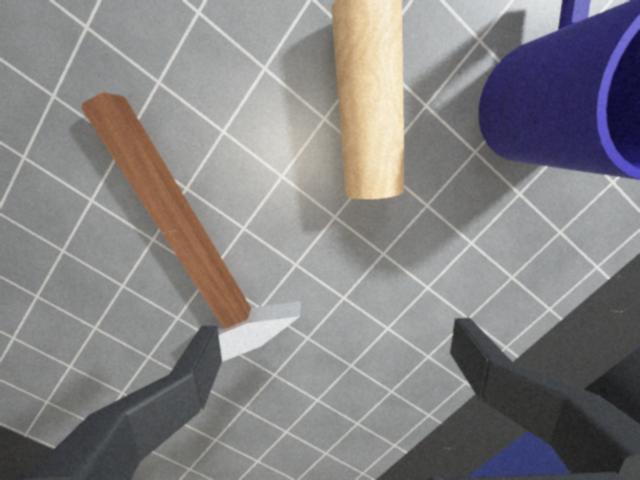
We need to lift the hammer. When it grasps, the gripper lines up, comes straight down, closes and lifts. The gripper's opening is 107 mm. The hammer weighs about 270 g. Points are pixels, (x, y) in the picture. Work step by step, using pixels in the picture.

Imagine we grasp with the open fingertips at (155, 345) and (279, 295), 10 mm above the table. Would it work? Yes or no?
Way in: clear.
The fingers overlap it by 12 mm from their tips.
Width at the pads: 49 mm
Once gripped, the pads press on it head-on.
Weight: about 270 g
Center of mass: (234, 321), 3 mm horizontally from the middle of where it's gripped
The pads can hold that.
Answer: Yes
